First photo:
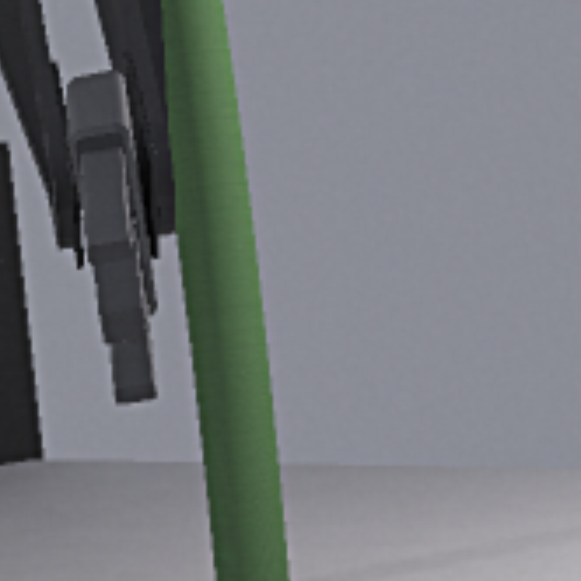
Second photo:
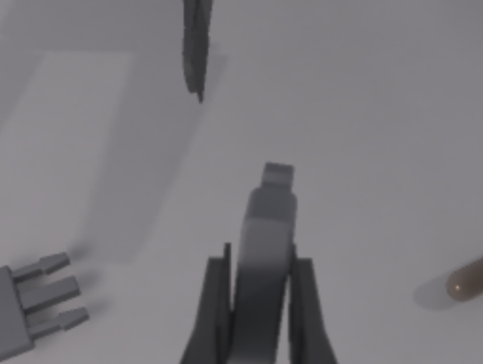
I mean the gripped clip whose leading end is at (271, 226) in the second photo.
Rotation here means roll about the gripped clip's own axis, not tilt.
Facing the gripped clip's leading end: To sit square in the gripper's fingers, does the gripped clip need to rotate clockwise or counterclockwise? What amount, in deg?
Clockwise, 6 deg
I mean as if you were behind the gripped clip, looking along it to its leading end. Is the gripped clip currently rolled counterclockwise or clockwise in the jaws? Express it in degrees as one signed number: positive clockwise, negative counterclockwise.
+6
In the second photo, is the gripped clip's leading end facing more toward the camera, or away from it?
Away
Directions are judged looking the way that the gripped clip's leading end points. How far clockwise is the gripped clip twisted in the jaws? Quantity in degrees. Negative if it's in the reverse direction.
+6
